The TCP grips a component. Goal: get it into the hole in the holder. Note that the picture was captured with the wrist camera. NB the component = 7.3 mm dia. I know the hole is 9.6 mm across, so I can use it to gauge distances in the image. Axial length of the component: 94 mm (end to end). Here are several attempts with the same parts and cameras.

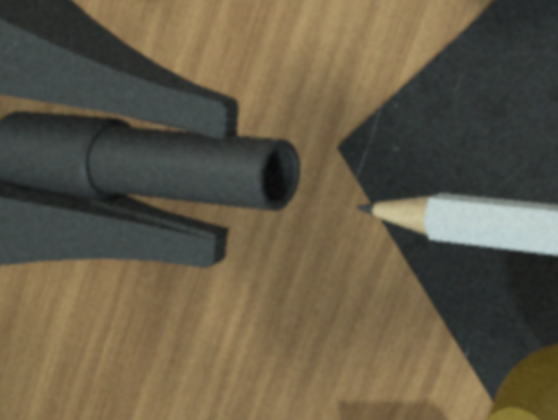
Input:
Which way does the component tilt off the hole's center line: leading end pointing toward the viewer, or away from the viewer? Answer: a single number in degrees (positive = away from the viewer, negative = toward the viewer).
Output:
+2
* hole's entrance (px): (281,175)
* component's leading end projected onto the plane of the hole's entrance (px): (232,193)
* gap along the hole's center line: 24.6 mm

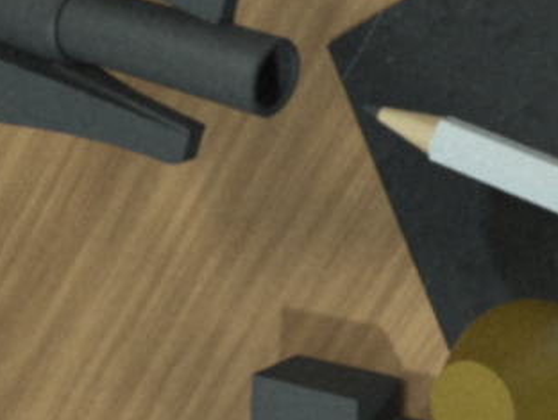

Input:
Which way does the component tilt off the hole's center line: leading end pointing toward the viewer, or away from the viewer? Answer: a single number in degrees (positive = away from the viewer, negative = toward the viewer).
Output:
-1
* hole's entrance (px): (276,78)
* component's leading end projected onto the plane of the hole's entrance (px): (291,84)
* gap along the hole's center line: 13.7 mm

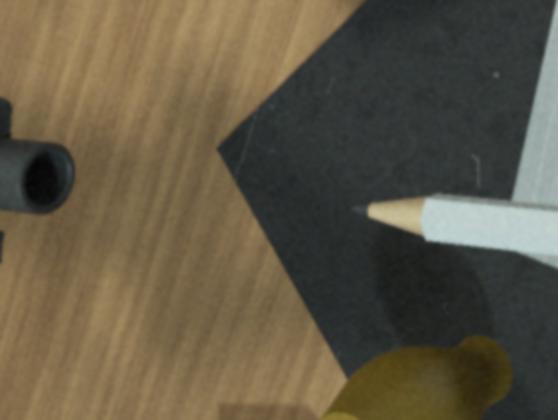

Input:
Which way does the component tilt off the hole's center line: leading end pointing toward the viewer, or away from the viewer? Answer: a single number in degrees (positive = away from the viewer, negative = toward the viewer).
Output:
0
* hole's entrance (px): (48,178)
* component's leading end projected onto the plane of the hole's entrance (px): (60,175)
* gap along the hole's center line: 61.7 mm

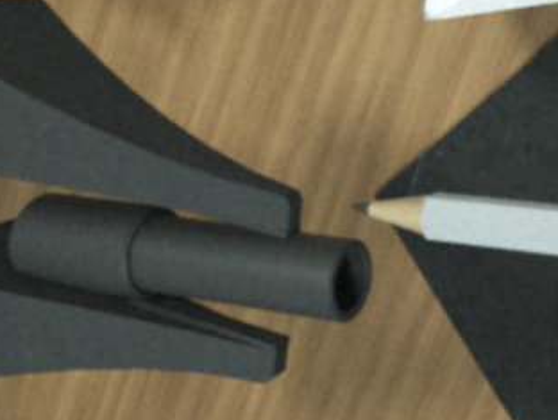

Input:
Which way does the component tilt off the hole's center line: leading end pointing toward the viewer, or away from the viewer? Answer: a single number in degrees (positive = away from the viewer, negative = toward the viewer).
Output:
0
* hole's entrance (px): (352,281)
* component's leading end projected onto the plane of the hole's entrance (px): (351,206)
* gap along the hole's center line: 0.1 mm

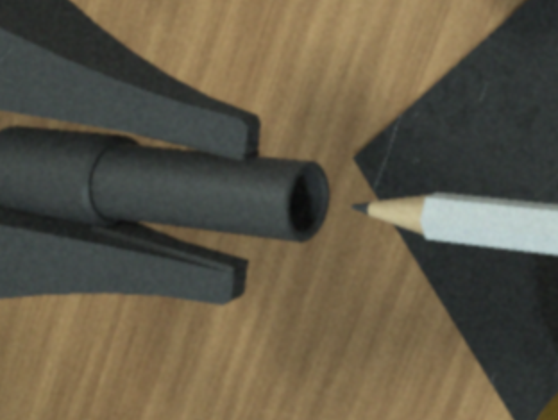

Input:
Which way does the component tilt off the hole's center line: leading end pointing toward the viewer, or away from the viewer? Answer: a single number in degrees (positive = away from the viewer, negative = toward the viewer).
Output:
0
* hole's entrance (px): (308,201)
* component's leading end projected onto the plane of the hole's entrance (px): (308,201)
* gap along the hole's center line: 8.1 mm

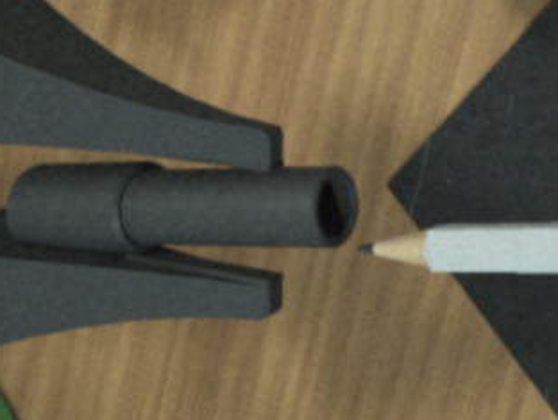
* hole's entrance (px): (337,206)
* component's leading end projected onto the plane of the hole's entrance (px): (342,248)
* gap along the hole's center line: 3.0 mm

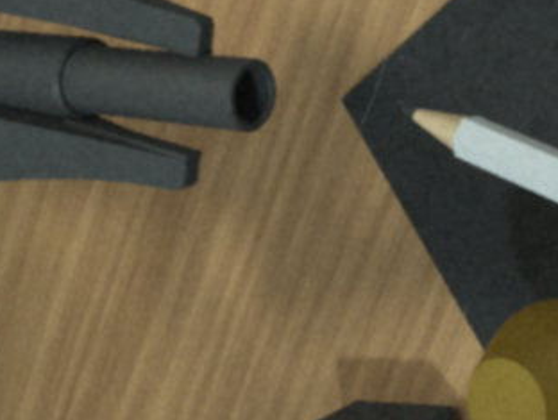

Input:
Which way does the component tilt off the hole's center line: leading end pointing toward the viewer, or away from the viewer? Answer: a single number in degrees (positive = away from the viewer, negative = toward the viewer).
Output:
+9
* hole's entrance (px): (254,95)
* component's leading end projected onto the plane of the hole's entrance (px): (268,94)
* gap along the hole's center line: 27.8 mm

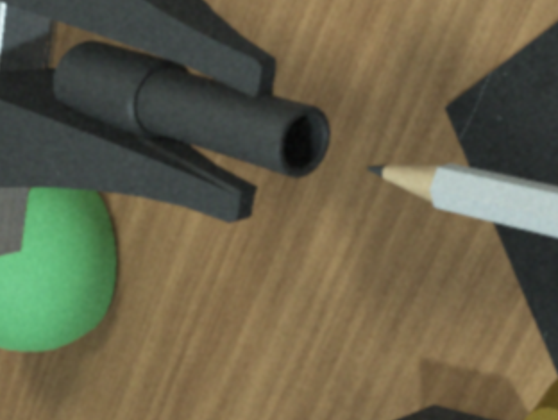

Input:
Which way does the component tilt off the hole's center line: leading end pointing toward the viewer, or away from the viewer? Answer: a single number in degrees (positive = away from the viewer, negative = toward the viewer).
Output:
-6
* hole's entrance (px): (305,142)
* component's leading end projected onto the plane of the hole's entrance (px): (285,142)
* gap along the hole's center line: 19.3 mm
